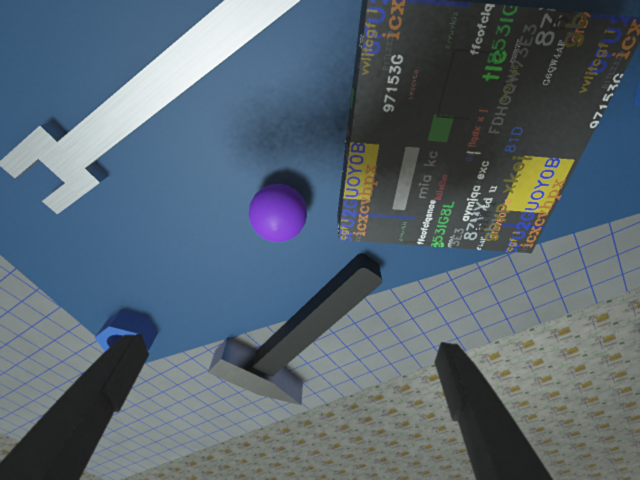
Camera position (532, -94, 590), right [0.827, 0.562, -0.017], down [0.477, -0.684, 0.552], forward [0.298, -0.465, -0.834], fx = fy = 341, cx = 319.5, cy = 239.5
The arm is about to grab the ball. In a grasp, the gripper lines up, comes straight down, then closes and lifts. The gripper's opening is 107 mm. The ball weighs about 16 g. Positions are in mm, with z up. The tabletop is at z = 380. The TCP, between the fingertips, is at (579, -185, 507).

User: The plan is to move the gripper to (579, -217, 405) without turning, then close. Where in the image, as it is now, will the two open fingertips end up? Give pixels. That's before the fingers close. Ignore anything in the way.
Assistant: (198, 245) and (360, 249)

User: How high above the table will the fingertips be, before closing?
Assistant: 25 mm

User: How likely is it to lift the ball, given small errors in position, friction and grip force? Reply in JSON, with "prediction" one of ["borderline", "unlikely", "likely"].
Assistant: {"prediction": "unlikely"}

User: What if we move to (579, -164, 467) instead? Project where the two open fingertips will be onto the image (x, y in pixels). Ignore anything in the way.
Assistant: (202, 242) and (447, 249)

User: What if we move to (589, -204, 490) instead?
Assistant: (171, 342) and (412, 349)

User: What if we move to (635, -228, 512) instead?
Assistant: (229, 446) and (459, 452)

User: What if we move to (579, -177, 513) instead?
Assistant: (146, 343) and (458, 351)

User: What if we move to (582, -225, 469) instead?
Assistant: (159, 326) and (365, 332)

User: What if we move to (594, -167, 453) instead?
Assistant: (237, 245) and (456, 251)
